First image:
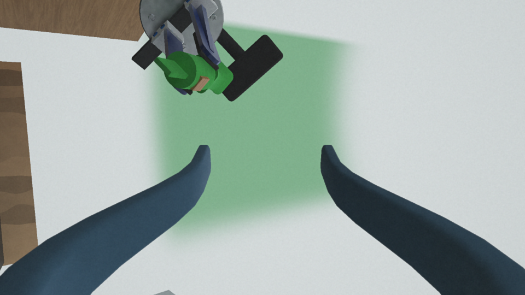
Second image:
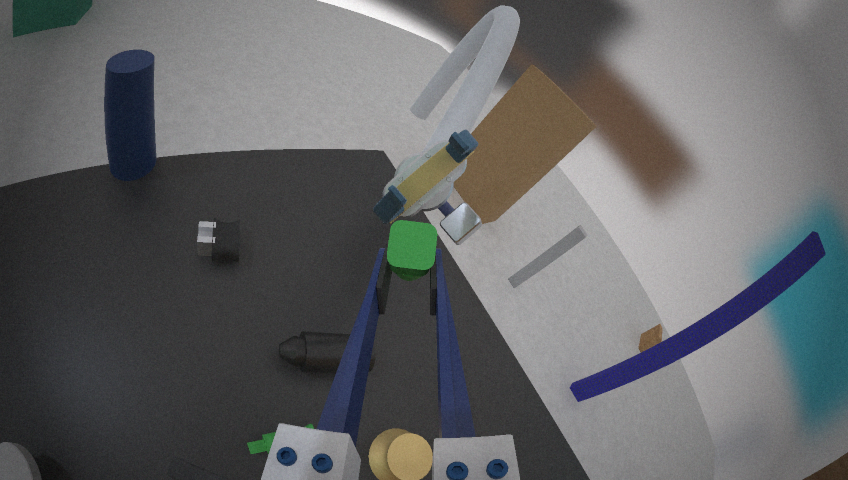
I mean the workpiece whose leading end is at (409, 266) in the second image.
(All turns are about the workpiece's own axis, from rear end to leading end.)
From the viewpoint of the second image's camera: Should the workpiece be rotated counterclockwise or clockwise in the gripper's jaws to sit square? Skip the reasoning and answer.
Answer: Counterclockwise
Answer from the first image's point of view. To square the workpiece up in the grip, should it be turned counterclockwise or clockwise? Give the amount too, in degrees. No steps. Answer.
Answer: 6° clockwise
